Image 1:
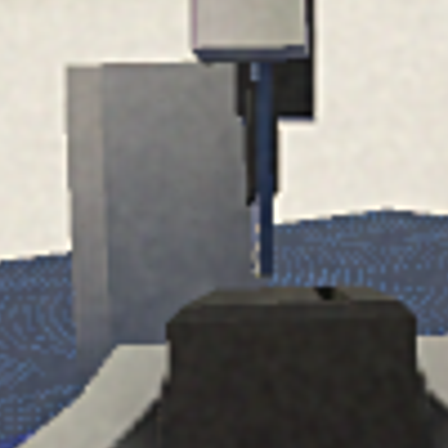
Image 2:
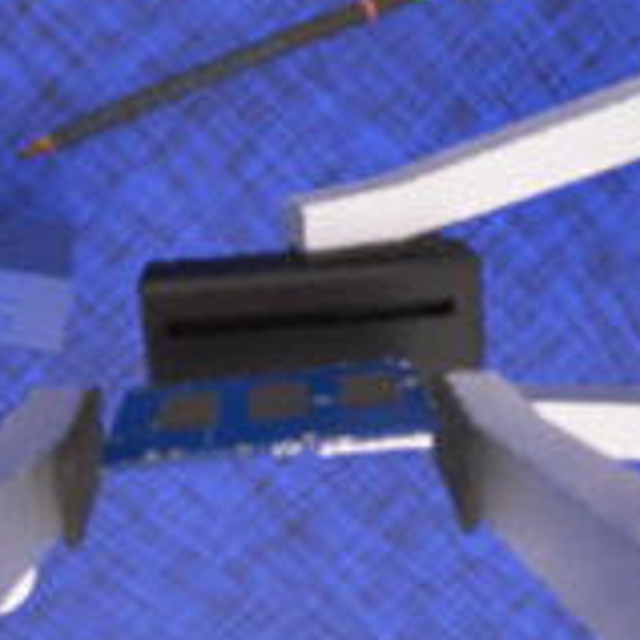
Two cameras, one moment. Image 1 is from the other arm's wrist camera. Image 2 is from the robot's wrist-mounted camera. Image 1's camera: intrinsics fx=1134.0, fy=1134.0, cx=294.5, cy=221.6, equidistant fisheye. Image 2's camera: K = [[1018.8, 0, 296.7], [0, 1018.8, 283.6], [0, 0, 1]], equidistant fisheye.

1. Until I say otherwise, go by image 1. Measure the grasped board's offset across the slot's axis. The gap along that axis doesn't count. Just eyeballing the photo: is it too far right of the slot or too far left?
It's too far left.
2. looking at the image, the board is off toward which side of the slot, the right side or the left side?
the left side
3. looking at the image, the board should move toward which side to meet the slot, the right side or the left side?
the right side
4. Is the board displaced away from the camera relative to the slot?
Yes
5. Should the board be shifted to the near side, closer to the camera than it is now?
Yes
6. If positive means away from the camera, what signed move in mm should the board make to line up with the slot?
-8 mm
